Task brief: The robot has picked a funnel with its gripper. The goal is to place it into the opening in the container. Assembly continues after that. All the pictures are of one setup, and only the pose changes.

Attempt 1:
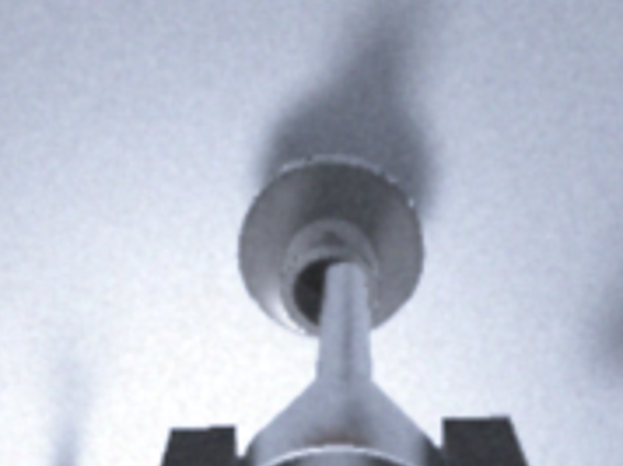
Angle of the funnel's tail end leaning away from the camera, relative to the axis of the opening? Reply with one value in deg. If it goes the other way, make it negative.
18

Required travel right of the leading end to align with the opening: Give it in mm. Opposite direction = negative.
-4.0

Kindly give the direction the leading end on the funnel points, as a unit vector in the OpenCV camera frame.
[0.05, -0.59, 0.81]

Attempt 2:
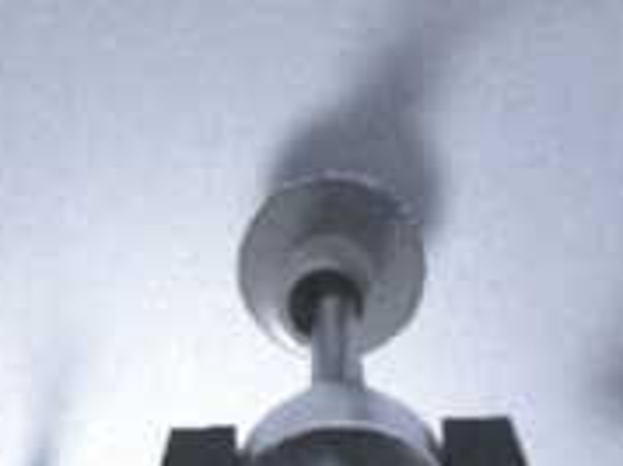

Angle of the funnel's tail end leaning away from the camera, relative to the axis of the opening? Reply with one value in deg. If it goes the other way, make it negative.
11

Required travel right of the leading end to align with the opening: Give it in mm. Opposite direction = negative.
-2.6

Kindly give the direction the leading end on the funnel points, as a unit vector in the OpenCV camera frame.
[0.01, -0.43, 0.90]

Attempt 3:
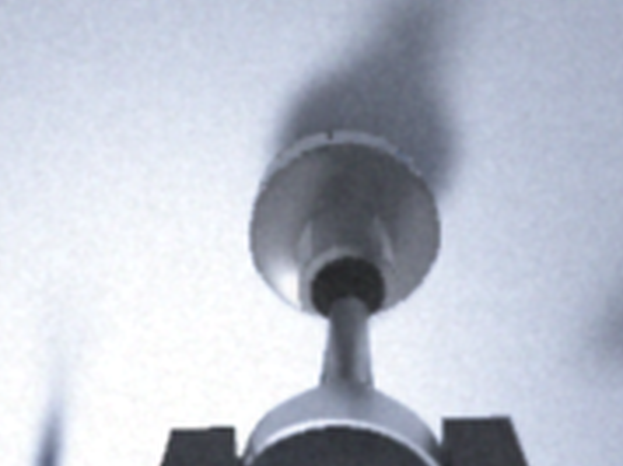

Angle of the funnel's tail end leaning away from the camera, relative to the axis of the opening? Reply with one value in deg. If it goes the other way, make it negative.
0

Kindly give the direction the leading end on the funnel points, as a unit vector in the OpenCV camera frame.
[0.06, -0.43, 0.90]

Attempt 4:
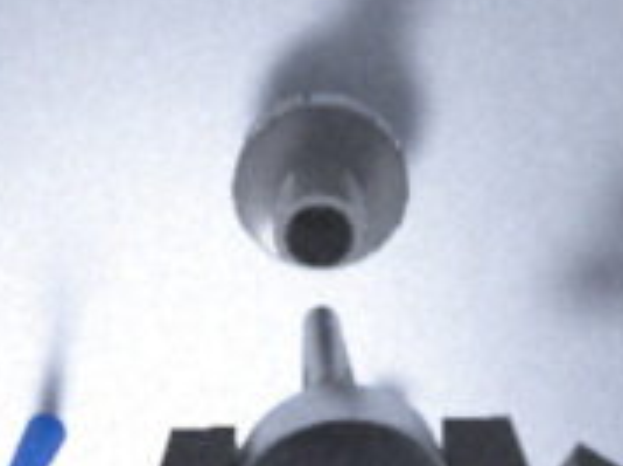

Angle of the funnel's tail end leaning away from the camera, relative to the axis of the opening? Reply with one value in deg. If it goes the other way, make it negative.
-4

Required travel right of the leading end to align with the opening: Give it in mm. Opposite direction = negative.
-0.8

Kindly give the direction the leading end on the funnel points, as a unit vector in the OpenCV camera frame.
[-0.04, -0.39, 0.92]

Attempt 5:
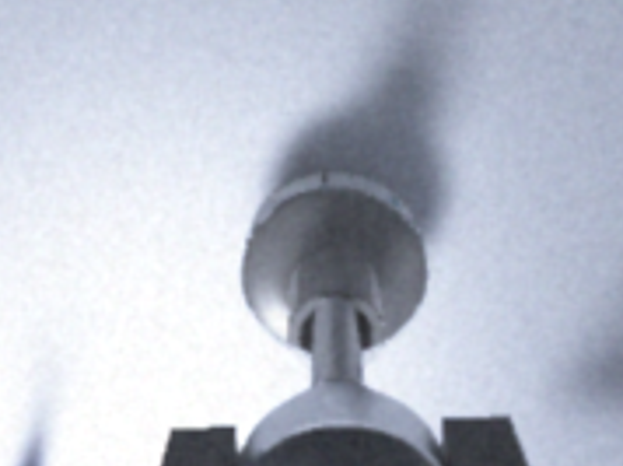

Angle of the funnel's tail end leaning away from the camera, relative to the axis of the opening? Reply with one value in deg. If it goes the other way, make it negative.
0

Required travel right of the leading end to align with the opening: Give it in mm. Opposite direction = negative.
0.1

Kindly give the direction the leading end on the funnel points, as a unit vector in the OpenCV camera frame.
[0.01, -0.43, 0.90]

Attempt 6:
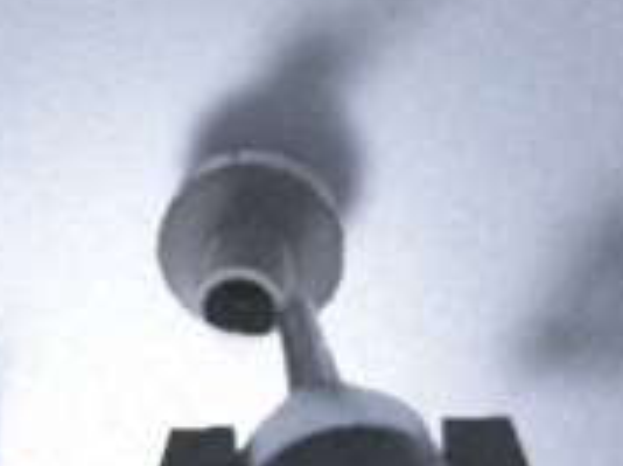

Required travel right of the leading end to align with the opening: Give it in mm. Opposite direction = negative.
-14.7

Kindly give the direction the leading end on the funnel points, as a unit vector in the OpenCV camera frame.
[-0.14, -0.43, 0.89]

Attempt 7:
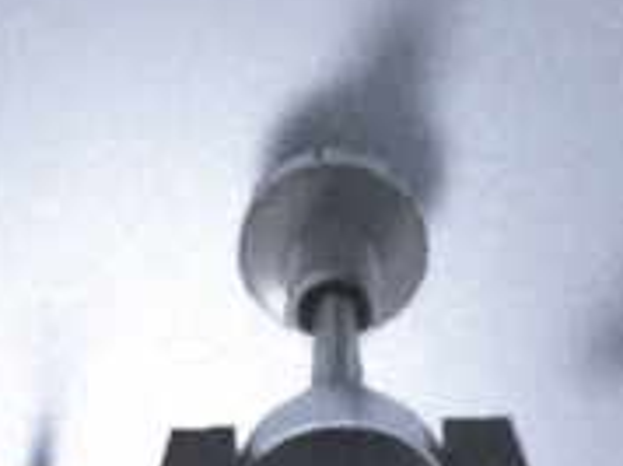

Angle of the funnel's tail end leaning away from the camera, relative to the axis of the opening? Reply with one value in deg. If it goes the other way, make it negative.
0

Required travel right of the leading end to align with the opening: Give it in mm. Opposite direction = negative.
0.0

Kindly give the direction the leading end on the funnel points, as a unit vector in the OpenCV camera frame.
[0.01, -0.43, 0.90]

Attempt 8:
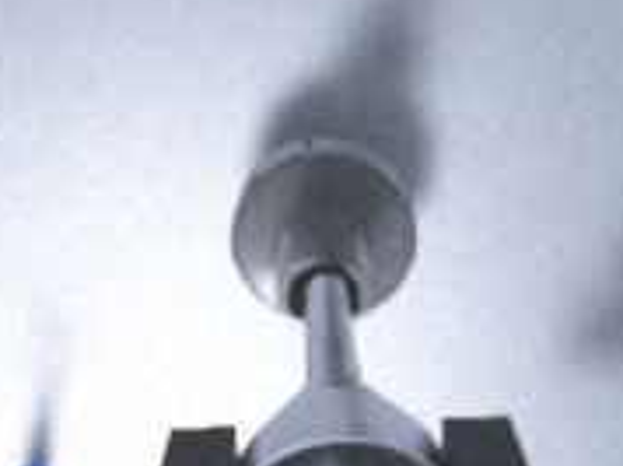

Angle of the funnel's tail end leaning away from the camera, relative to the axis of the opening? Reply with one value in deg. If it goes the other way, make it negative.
6

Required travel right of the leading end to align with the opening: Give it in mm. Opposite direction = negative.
-0.6

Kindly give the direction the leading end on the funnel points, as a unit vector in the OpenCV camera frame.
[-0.02, -0.53, 0.85]
